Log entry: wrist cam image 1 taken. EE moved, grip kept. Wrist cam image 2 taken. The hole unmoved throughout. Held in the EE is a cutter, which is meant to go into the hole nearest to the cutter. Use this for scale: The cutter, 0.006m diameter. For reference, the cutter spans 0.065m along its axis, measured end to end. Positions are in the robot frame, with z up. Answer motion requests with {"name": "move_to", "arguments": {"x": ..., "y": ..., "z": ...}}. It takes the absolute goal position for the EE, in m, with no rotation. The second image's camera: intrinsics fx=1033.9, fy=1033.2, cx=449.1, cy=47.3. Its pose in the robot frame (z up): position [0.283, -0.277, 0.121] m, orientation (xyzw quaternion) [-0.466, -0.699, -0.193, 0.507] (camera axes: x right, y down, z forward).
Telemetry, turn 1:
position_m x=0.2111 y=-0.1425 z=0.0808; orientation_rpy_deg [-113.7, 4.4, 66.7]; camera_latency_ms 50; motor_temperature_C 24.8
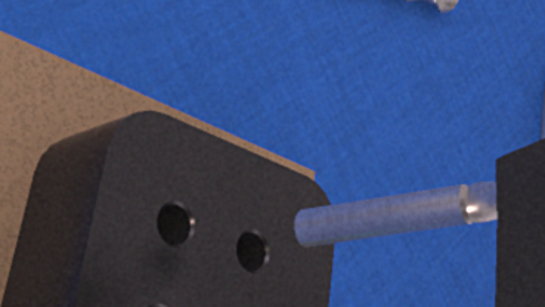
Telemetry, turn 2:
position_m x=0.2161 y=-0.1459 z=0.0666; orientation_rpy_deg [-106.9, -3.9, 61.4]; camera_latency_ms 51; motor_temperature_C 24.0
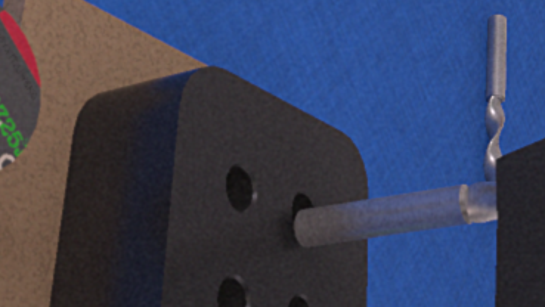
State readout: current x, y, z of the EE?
x=0.2161 y=-0.1459 z=0.0666
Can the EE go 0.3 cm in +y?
{"name": "move_to", "arguments": {"x": 0.2161, "y": -0.1429, "z": 0.0666}}
